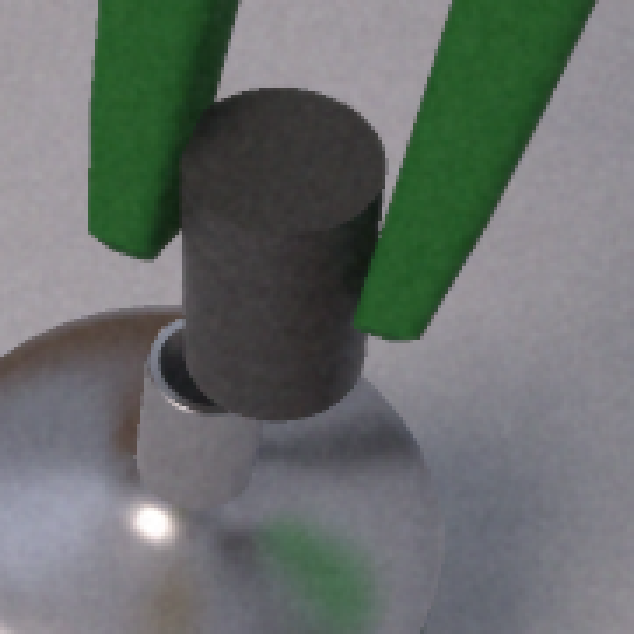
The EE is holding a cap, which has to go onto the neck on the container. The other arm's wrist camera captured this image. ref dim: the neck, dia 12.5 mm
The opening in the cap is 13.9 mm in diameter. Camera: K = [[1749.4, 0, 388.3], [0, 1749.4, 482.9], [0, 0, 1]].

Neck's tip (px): (211, 363)
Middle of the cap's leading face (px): (274, 351)
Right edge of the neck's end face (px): (273, 375)
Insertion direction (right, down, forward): [-0.18, 0.55, 0.82]
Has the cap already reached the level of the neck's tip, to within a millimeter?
No
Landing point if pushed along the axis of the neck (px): (266, 392)
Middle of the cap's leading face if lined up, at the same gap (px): (217, 321)
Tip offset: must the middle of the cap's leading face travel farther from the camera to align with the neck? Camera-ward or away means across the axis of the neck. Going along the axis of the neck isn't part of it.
Yes
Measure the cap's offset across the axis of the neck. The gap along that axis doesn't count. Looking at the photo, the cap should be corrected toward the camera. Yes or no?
No
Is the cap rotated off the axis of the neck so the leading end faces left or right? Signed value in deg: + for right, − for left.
6
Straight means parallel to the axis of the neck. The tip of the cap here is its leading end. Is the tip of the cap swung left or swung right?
It's swung right.
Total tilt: 6 degrees
